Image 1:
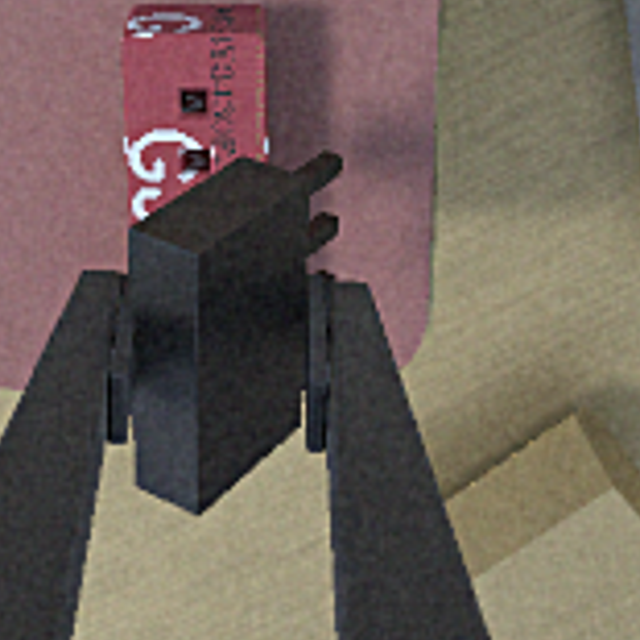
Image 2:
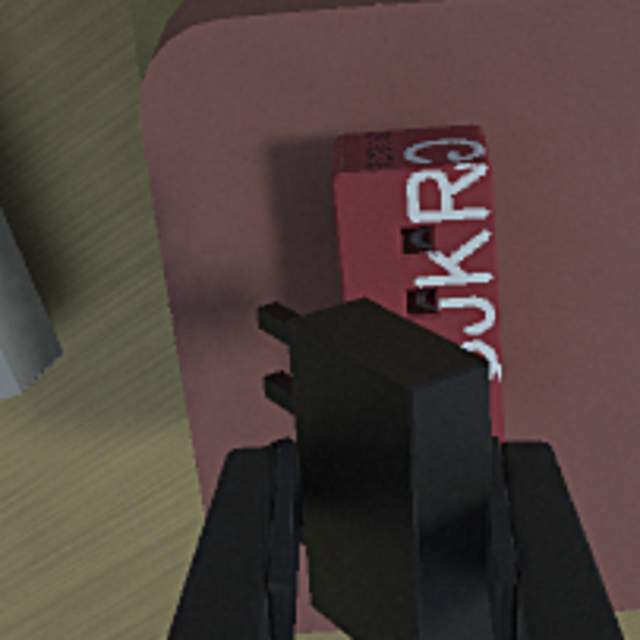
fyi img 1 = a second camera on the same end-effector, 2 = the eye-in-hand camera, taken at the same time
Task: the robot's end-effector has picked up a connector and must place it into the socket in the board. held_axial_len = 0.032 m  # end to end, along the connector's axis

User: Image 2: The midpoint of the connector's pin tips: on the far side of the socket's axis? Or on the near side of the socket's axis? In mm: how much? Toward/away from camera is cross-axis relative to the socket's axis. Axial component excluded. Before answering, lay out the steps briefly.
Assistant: Image 2: leading end at (276, 416), socket at (423, 333)
Image 1: leading end at (329, 251), socket at (197, 191)
Let g be the gap along the axis, d the offset away from image 2's camera, and s the offset to the right in image 2
s ≈ -16.4 mm
In image 2 it looks 7.9 mm out along the axis: 0.48 g + 0.87 d + 0.08 s = 7.9
In image 1 it looks 5.5 mm out along the axis: 0.4 g - 0.92 d + 0.02 s = 5.5
Solving: g = 17.2 mm, d = 1.1 mm
Answer: 1.1 mm to the far side
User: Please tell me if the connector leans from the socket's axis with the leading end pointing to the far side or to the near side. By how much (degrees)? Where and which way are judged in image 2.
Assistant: 8° to the far side
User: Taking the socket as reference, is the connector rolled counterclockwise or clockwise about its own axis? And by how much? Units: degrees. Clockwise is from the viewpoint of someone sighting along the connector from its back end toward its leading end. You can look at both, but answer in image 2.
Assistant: 3° clockwise
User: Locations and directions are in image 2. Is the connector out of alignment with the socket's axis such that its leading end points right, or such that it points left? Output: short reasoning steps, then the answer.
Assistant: Leading end at (276, 416)
30 mm back along its center line: (441, 526)
If it were straight, that would be at (260, 586)
The difference has a component of 180.2 px right
At about 10.81 px/mm, that's 180.2 / 10.81 = 16.7 mm
Its back end leans asin(16.7 / 30) = 34° that way, so its leading end points left
Answer: left
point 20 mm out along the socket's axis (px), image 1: (190, 259)
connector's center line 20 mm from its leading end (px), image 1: (231, 326)
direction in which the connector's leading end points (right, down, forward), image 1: [0.55, -0.39, 0.74]
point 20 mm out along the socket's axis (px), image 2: (429, 423)
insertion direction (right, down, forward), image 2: [-0.01, -0.52, 0.86]
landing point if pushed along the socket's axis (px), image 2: (283, 340)
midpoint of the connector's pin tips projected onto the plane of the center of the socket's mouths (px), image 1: (324, 194)
